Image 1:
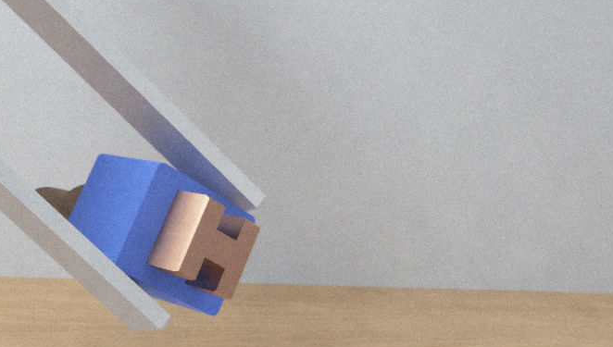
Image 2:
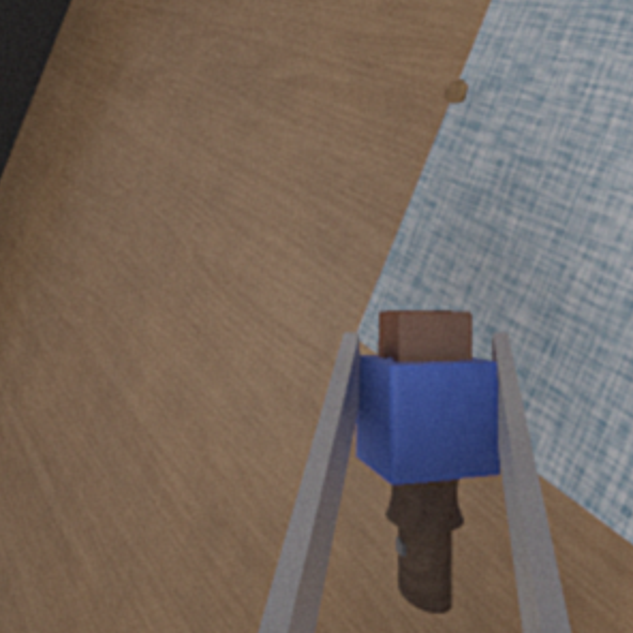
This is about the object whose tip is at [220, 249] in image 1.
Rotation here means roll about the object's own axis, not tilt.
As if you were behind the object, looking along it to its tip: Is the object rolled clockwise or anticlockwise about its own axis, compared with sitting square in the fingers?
Clockwise
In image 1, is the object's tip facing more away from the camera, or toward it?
Toward
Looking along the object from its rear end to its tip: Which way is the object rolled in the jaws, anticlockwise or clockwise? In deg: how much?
20 degrees clockwise
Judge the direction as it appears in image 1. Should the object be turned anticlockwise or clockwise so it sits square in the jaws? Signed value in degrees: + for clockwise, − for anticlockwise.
20
